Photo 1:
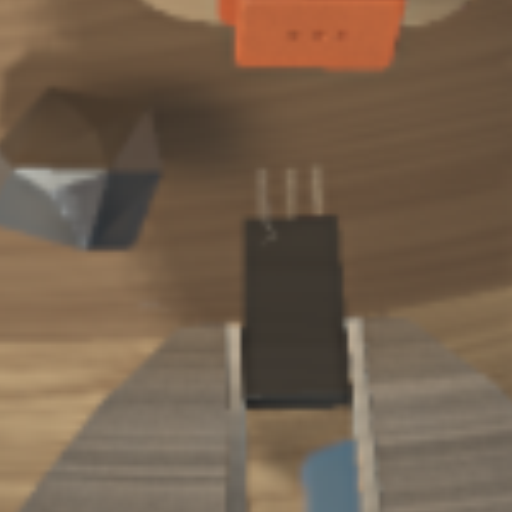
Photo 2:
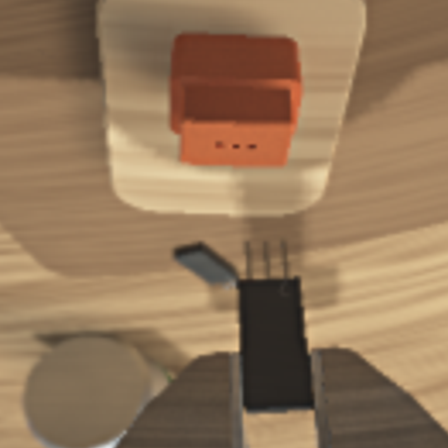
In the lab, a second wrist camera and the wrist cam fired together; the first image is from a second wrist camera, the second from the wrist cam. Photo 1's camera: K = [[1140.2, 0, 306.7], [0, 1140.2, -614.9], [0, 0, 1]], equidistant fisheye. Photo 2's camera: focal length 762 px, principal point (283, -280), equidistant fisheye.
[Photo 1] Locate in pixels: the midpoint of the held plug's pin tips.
(289, 170)

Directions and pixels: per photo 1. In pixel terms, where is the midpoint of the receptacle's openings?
(319, 37)

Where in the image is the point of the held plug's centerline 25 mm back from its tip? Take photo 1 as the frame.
(297, 392)

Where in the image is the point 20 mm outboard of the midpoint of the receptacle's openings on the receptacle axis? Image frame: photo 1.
(331, 189)

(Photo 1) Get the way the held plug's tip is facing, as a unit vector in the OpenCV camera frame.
[-0.03, -0.27, 0.96]

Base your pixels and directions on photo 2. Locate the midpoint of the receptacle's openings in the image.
(235, 146)

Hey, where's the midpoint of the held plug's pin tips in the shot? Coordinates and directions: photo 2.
(265, 241)

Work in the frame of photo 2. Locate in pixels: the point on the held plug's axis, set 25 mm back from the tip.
(278, 402)

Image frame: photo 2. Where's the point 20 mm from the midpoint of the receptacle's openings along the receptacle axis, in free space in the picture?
(238, 255)

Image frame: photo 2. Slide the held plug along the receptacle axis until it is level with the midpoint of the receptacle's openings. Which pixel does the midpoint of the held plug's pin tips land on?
(260, 147)

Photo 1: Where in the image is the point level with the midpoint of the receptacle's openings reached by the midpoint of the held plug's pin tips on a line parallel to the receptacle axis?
(283, 36)

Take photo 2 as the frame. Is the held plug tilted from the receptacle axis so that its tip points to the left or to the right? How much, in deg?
left, 1°

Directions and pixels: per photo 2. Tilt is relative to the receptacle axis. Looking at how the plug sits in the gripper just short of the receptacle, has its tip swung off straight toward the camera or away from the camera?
Its tip has swung 3° toward the camera.

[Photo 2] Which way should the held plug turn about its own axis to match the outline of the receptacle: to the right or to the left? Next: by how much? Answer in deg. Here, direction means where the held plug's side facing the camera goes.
Hard to tell from this view: somewhere between 25° left and 12° right. A closer look or another angle would help.
